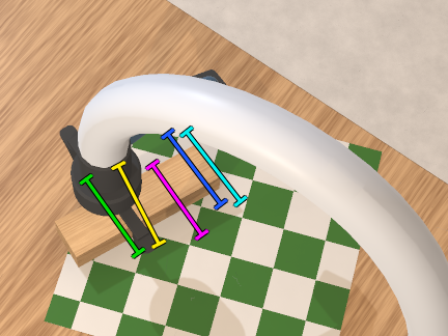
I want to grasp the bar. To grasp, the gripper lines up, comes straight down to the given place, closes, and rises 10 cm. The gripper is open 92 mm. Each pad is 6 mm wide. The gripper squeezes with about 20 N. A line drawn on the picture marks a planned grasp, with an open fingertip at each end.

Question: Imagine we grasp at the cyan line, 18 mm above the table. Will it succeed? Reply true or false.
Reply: false
